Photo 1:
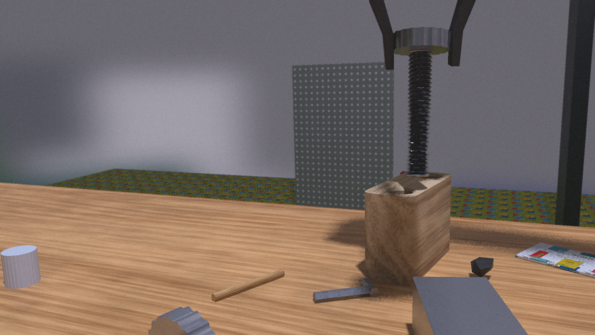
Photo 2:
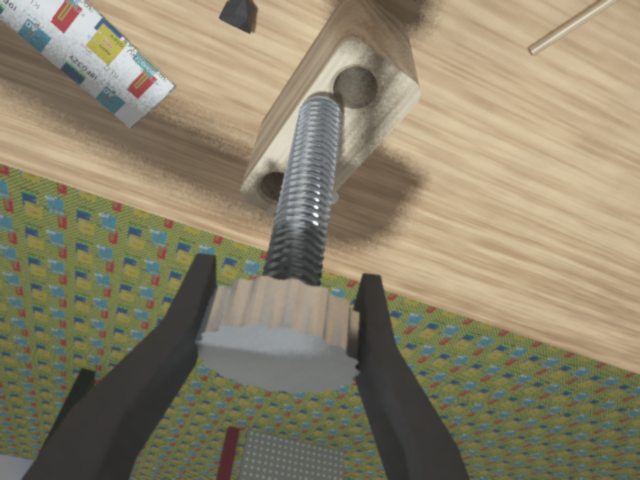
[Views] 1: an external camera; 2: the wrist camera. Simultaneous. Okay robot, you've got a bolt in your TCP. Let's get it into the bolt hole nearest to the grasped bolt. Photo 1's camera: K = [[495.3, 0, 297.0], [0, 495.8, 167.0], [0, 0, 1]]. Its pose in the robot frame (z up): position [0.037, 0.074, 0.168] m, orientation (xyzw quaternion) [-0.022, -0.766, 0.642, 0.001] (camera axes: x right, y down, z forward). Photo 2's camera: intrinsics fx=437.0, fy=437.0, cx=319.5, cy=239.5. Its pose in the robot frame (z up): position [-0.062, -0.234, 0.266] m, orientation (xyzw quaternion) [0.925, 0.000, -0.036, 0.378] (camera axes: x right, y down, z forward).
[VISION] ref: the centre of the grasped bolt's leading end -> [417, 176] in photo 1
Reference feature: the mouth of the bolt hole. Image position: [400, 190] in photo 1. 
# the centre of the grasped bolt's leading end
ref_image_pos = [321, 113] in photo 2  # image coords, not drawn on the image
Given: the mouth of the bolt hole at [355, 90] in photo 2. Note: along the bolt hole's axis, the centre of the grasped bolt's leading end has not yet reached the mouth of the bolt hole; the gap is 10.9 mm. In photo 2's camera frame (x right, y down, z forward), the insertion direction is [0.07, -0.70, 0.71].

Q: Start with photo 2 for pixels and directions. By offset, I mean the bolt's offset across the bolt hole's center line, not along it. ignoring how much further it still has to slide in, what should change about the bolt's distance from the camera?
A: make it closer
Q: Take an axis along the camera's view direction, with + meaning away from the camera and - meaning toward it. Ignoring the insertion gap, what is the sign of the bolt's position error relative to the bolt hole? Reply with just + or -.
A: +
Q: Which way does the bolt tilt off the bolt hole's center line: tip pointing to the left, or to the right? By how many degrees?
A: Right, 2°
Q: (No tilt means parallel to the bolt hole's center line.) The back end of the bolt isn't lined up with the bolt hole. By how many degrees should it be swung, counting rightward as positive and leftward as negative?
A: +2°
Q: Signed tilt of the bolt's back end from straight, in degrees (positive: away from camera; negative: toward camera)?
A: +8°
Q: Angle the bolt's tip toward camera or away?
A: away
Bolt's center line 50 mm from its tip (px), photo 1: [418, 116]
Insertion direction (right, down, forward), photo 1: [0.03, 0.98, 0.18]
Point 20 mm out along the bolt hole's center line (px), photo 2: [354, 112]
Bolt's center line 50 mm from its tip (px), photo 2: [306, 193]
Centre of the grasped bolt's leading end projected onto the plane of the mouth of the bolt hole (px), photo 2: [322, 102]
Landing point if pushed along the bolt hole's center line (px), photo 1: [417, 188]
